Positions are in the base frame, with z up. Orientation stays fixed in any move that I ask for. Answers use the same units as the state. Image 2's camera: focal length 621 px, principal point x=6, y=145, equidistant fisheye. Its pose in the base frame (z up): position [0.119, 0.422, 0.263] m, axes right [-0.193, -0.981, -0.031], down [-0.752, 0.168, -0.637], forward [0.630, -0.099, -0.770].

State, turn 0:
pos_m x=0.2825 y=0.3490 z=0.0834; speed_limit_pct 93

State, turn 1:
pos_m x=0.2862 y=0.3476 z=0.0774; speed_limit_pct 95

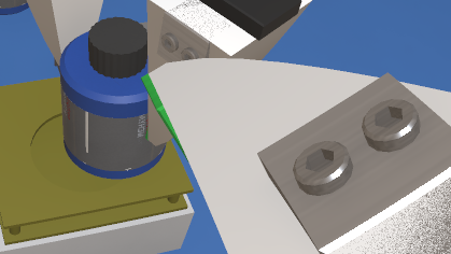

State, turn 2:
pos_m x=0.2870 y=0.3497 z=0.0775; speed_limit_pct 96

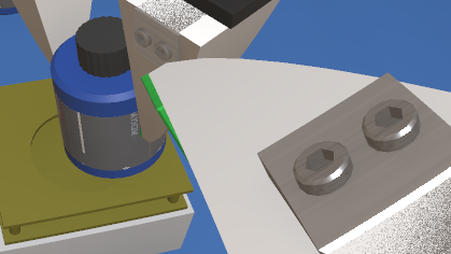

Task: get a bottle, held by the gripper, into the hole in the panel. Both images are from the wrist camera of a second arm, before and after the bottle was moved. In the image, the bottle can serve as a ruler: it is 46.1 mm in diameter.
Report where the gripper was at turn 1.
x=0.2862 y=0.3476 z=0.0774
